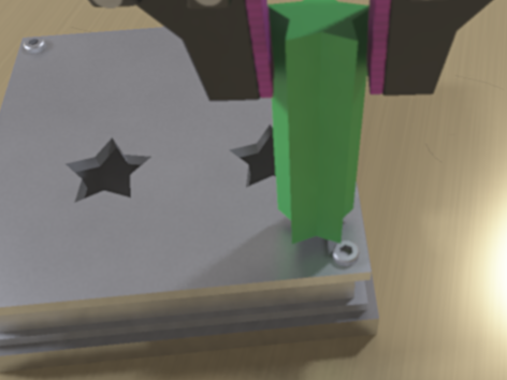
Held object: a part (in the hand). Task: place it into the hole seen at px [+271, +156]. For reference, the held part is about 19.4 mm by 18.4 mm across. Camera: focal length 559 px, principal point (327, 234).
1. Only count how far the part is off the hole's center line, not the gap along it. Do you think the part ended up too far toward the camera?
Yes

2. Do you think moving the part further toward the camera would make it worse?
Yes

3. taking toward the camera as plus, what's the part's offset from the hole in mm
+25.4 mm

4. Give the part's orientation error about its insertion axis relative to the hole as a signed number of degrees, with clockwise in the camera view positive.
4°

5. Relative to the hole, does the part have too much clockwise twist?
Yes.

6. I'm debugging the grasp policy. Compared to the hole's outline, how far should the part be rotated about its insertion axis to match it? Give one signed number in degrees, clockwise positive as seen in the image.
-4°

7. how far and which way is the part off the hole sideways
9.9 mm right

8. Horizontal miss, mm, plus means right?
9.9 mm

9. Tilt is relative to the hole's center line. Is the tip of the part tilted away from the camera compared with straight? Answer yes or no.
no

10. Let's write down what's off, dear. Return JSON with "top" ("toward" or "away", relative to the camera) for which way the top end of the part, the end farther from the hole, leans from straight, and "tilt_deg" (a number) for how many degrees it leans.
{"top": "away", "tilt_deg": 5}

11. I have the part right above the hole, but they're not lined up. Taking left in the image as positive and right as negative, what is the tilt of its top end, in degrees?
-3°

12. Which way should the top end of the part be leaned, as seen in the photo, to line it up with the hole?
Left

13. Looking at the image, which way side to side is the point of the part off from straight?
Left
